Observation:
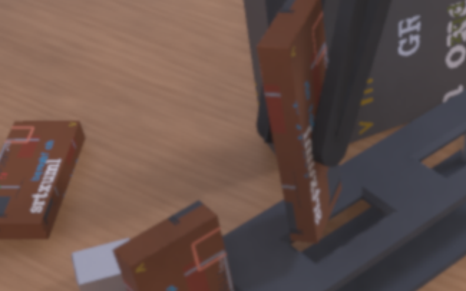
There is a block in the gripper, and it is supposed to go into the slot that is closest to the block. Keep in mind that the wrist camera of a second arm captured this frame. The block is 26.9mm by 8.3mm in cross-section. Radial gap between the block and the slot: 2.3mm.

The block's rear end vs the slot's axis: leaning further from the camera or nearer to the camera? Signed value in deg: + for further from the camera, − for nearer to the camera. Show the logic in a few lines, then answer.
Tip at (317, 214)
50 mm back along its center line: (295, 59)
If it were straight, that would be at (305, 65)
The difference has a component of 6.9 px further from the camera
At about 2.2 px/mm, that's 6.9 / 2.2 = 3.1 mm
Its rear end leans asin(3.1 / 50) = 4° that way, so its tip points nearer to the camera
Answer: 4
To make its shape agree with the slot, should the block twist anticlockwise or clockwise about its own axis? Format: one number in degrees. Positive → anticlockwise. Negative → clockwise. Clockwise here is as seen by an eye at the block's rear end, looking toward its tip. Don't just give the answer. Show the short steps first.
Across its tip, its midline runs from (304, 213) to (330, 215)
Matched to the slot, that would run from (308, 208) to (326, 220)
So it's rolled about 33° anticlockwise
Answer: -33
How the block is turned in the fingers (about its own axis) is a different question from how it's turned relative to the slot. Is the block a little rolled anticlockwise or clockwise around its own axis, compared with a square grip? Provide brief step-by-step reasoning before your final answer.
Across its tip, its midline runs from (304, 213) to (330, 215)
Square in the fingers, that would run from (307, 209) to (327, 219)
So it's rolled about 25° anticlockwise
Answer: anticlockwise
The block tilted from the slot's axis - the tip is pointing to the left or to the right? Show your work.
Tip at (317, 214)
50 mm back along its center line: (295, 59)
If it were straight, that would be at (305, 65)
The difference has a component of 9.5 px to the left
At about 3.87 px/mm, that's 9.5 / 3.87 = 2.5 mm
Its rear end leans asin(2.5 / 50) = 3° that way, so its tip points to the right
Answer: right
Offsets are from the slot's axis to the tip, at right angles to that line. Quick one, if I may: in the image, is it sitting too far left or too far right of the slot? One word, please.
left
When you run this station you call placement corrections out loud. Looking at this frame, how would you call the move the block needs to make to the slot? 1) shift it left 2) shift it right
2
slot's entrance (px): (339, 224)
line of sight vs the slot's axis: 48°
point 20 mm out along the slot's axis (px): (336, 173)
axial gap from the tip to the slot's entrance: 6.2 mm
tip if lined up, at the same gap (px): (338, 209)
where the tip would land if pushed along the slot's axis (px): (318, 229)
